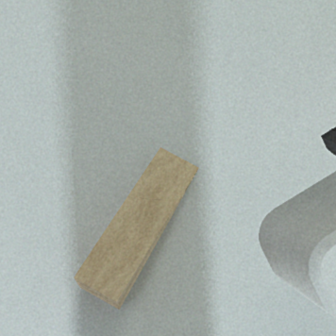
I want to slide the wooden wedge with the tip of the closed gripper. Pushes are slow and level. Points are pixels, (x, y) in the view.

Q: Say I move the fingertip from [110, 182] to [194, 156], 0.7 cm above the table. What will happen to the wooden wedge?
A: It slides, and turns clockwise by about 15° (seen from above).
